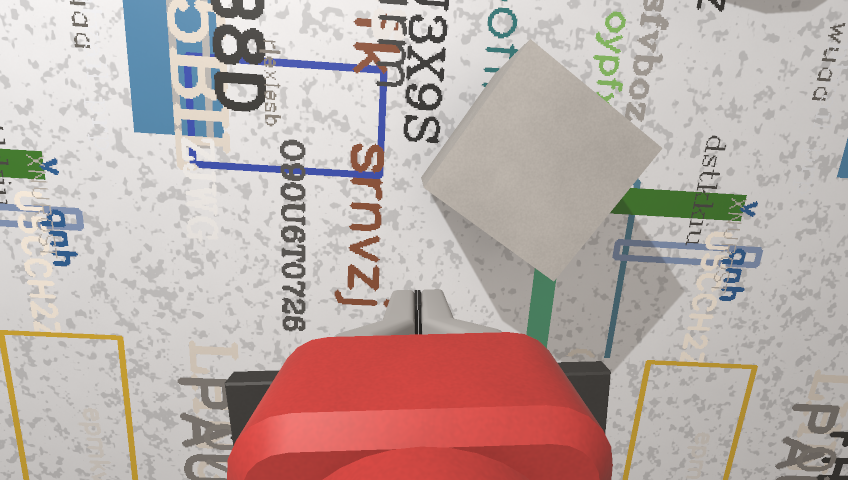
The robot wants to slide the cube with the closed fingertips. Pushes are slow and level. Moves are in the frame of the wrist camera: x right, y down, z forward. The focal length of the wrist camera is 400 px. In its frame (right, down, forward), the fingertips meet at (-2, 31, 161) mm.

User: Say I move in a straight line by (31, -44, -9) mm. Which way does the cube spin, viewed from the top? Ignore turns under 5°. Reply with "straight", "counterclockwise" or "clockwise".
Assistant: straight

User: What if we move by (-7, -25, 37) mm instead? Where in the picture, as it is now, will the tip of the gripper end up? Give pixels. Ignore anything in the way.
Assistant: (405, 251)

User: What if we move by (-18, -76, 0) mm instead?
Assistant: (372, 125)
